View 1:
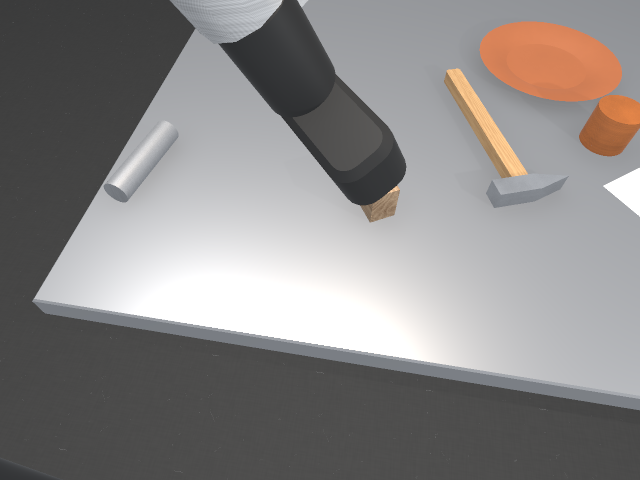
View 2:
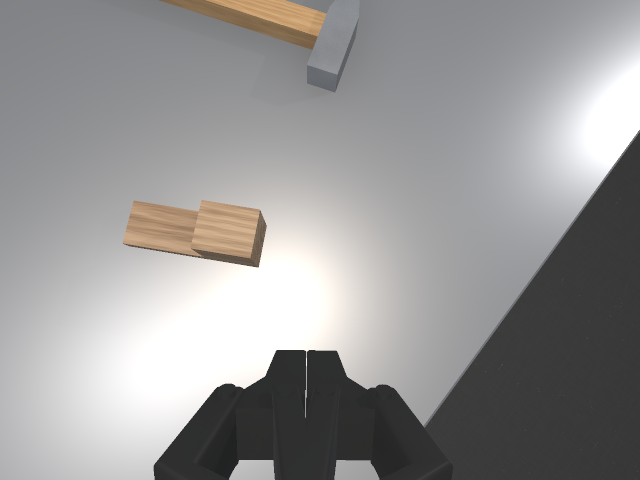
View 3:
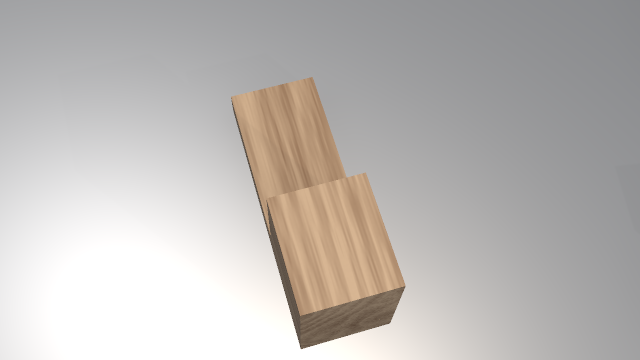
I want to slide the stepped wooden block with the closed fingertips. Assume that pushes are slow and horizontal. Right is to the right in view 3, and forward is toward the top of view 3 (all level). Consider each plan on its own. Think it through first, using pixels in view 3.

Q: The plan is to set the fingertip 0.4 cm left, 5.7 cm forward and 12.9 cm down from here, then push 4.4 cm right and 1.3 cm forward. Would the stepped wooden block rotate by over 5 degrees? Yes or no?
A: Center of mass: (320, 232)
Path: (179, 325) to (324, 285)
Looking along the push, its line passes 1.5 cm right of the center of mass.
Pushing on the right turns it counterclockwise.
Answer: Yes

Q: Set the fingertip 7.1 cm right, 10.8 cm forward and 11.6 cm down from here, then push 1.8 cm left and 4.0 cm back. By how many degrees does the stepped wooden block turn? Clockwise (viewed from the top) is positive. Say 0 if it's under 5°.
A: Center of mass: (320, 232)
Path: (421, 157) to (370, 279)
Looking along the push, its line passes 2.0 cm left of the center of mass.
Pushing on the left turns it clockwise.
Answer: 32
